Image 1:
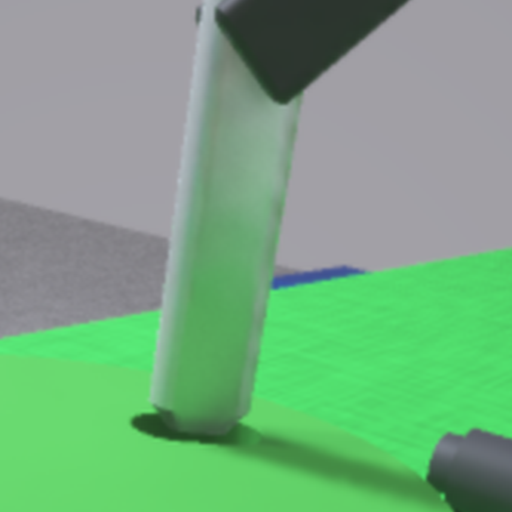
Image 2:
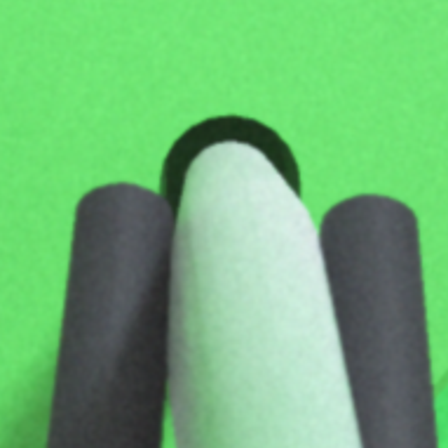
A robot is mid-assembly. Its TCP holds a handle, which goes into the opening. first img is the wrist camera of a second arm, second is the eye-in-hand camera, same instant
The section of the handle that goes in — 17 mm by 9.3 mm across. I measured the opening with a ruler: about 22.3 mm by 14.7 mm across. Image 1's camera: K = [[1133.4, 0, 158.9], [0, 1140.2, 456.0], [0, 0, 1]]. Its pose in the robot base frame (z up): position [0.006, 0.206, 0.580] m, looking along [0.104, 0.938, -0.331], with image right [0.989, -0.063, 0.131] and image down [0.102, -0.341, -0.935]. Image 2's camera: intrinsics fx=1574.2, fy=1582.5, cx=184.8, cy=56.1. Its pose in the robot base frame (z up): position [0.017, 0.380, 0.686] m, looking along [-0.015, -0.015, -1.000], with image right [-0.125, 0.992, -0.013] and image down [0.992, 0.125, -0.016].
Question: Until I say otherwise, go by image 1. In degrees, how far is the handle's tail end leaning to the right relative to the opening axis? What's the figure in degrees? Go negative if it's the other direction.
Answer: 0
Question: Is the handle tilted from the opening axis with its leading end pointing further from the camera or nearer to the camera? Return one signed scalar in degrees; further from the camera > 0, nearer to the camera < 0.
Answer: 0
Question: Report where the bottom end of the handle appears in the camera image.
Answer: [196, 427]
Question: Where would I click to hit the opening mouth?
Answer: [196, 428]
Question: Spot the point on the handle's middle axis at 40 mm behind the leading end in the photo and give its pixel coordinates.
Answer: [233, 181]
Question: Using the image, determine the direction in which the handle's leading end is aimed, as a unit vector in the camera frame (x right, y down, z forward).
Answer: [-0.13, 0.93, 0.33]
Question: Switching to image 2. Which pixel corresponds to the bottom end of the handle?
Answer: [228, 223]
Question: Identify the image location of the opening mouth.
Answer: [228, 223]
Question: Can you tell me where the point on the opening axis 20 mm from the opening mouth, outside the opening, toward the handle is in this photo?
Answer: [231, 243]
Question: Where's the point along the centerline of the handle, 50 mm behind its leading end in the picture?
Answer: [238, 287]
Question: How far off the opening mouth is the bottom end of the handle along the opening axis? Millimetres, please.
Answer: 0.1 mm
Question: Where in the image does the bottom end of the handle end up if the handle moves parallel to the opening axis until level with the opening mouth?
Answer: [228, 223]
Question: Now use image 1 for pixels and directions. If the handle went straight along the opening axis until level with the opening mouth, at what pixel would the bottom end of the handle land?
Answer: [196, 428]
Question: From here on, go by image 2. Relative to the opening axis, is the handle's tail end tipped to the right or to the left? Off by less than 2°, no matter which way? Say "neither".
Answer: neither
